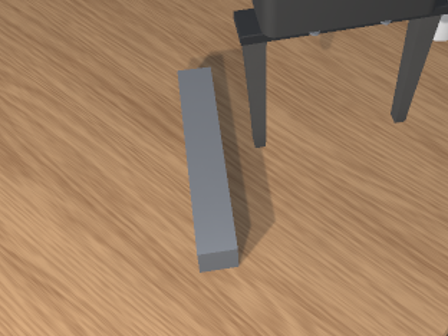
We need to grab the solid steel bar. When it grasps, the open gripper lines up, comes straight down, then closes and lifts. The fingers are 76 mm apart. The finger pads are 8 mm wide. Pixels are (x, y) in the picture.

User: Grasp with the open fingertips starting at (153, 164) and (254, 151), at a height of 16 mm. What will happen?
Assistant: It's held firmly, and lifts cleanly.
